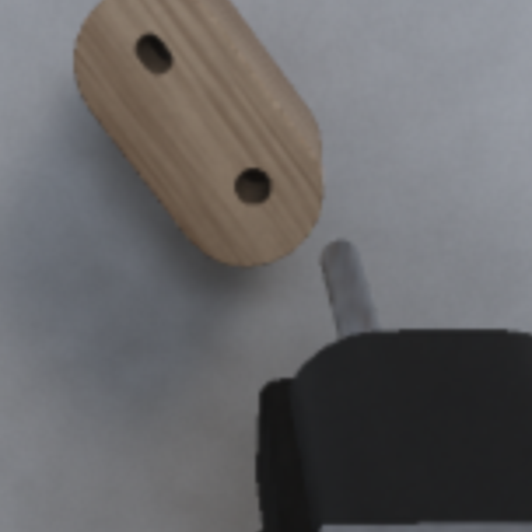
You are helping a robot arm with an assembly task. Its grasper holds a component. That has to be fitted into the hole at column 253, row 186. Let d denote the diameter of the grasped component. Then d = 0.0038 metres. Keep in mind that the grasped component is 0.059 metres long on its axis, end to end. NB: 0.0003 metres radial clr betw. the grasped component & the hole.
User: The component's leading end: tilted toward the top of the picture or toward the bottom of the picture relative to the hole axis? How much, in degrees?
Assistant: up, 13°
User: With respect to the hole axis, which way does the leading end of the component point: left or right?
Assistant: left
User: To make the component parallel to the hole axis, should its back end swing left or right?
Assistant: left
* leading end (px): (339, 256)
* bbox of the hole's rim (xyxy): [234, 167, 271, 205]
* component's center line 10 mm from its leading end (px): (352, 306)
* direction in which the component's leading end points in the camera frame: [-0.01, -0.56, 0.83]
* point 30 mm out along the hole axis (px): (242, 242)
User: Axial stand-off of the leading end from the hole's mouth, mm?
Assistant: Unclear when looking along the axis: about 24 to 43 mm. A side view would settle it.
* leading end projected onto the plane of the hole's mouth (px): (333, 185)
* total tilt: 15°
